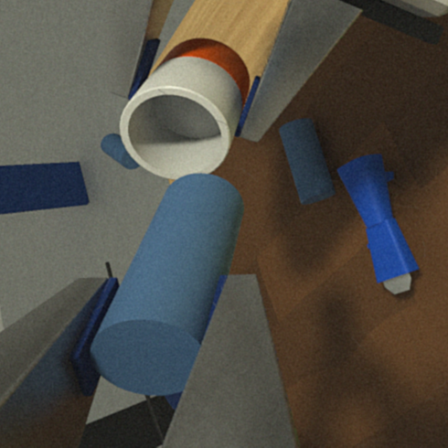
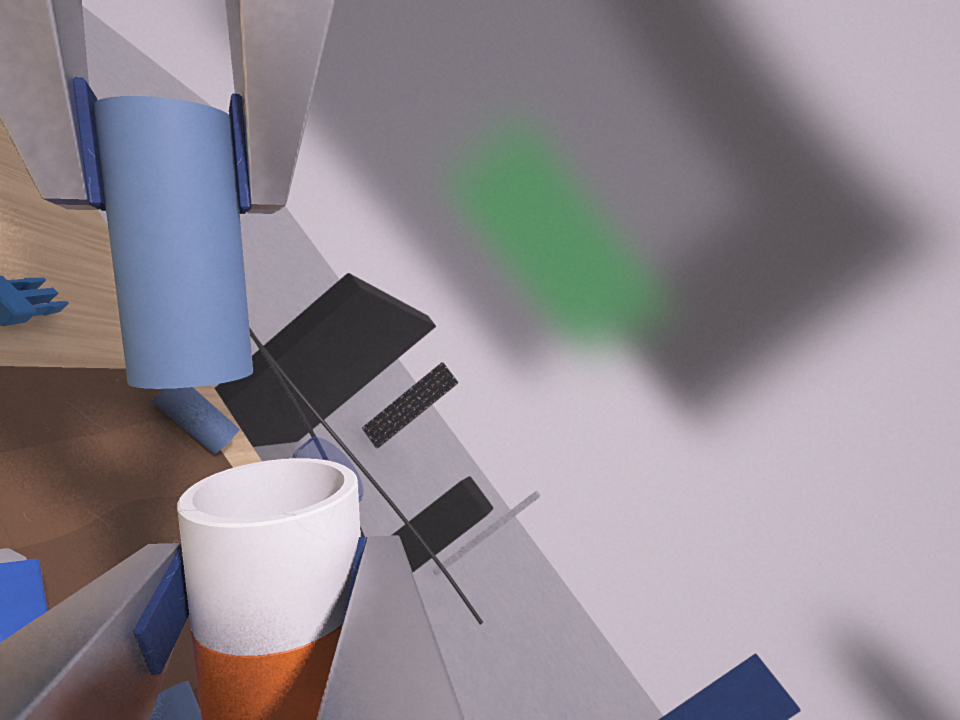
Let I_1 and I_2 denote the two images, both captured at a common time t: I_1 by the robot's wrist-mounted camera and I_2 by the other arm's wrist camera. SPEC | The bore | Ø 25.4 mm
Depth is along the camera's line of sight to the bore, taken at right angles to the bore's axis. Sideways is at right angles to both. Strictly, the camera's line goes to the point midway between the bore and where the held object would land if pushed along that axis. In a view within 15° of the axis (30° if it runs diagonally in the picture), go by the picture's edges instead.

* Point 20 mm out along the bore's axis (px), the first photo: [153, 176]
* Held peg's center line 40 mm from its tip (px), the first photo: [156, 339]
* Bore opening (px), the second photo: [271, 486]
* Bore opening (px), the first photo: [175, 136]
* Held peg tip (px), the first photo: [204, 206]
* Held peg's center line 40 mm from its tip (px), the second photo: [168, 140]
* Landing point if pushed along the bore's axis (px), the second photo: [203, 479]
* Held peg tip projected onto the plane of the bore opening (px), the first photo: [218, 164]

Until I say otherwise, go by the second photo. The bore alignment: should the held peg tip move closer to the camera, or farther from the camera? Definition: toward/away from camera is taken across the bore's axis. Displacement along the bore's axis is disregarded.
Closer
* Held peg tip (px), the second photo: [193, 376]
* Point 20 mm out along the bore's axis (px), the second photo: [262, 376]
